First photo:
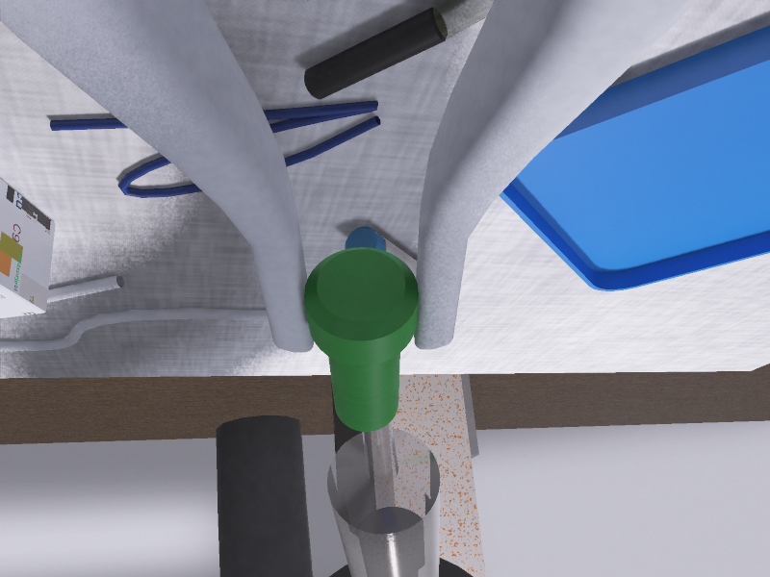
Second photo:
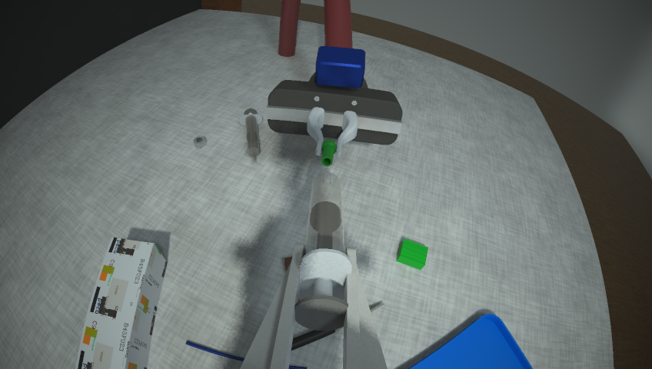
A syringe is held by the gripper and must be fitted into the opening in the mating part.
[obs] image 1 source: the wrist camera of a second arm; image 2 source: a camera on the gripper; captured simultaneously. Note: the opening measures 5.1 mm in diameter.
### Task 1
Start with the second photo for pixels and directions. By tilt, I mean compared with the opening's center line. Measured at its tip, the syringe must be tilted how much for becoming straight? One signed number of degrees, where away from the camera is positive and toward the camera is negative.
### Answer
-4°
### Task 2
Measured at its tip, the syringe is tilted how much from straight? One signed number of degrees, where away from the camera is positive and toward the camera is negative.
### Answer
+4°
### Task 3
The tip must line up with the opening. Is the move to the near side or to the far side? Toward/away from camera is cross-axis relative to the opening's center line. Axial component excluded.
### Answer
near side
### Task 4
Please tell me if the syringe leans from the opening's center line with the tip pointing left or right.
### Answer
left
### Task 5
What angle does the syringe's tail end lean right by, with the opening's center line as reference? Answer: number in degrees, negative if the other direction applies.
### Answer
3
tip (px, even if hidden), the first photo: [375, 414]
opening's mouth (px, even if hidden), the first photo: [366, 402]
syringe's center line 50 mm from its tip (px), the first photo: [392, 551]
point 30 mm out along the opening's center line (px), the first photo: [370, 490]
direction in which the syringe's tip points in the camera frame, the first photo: [-0.05, -0.64, -0.77]
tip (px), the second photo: [327, 170]
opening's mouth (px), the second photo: [326, 161]
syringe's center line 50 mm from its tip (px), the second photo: [325, 216]
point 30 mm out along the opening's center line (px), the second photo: [323, 187]
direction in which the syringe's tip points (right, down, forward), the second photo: [0.02, -0.50, 0.87]
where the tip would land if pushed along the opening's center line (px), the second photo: [328, 164]
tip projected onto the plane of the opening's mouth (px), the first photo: [374, 386]
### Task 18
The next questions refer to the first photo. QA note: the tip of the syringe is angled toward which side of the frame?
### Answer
Left
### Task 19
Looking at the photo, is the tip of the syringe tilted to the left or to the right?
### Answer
To the left.
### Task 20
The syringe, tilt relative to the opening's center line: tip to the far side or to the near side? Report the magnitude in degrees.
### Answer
far side, 4°
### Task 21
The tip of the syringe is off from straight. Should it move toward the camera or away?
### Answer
toward
